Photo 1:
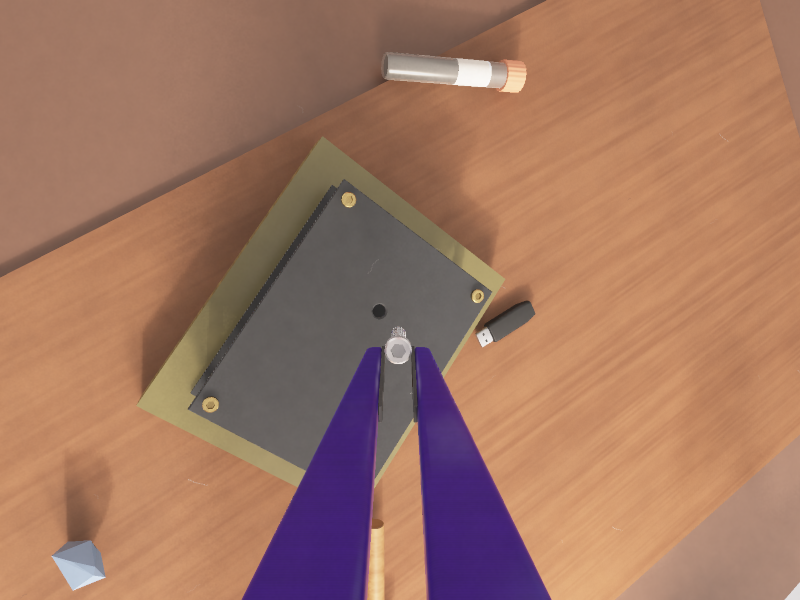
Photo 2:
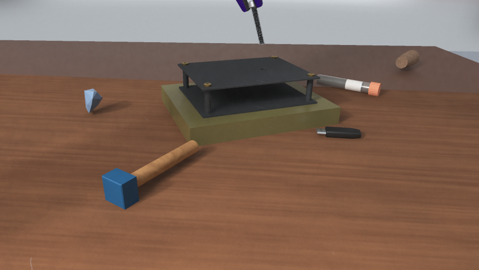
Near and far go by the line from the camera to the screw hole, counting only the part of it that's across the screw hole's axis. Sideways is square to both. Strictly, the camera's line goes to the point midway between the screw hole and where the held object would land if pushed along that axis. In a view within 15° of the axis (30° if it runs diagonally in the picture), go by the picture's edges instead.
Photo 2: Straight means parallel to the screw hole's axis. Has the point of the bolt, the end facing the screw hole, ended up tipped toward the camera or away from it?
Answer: Toward the camera

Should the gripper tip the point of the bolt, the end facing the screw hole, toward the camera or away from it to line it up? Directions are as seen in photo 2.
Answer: Away from it

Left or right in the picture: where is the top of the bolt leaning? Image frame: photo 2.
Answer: Left

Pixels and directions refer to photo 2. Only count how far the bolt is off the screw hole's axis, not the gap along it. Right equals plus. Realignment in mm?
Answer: 2.3 mm

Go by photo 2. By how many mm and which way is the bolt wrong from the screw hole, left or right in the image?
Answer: 2.3 mm left

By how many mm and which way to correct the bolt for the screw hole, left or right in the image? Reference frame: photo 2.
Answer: 2.3 mm right

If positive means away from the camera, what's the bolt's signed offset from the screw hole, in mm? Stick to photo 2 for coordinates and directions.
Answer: -4.6 mm

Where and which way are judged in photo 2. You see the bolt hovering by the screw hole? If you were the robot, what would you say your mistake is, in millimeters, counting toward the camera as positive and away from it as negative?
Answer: +4.6 mm
